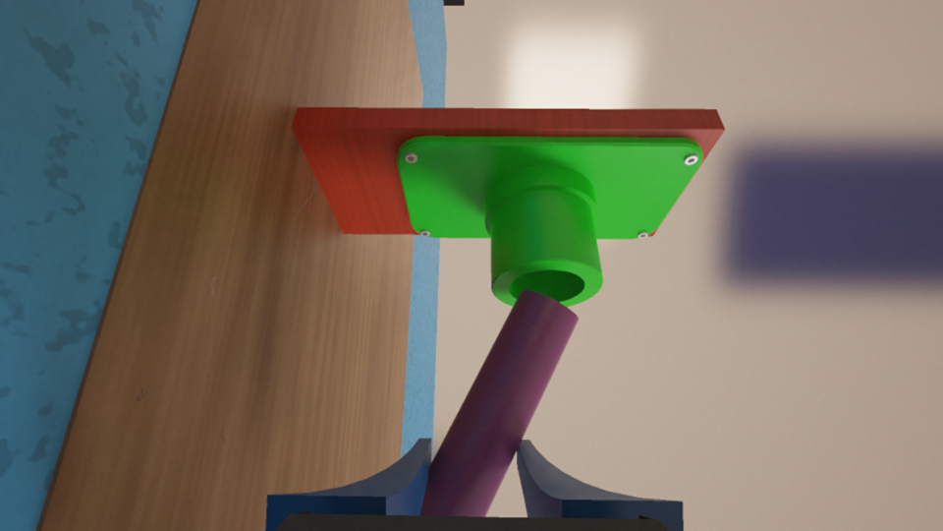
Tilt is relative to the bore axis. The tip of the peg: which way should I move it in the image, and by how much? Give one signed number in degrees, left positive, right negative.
30°
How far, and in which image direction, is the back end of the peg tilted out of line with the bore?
30° to the left
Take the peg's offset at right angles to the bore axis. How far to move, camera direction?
1.3 mm away from the camera.
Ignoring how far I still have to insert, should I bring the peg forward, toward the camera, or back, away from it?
I should bring it back.
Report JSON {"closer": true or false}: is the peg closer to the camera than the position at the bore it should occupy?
{"closer": true}
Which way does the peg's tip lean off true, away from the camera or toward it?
Toward
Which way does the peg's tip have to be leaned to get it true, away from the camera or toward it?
Away
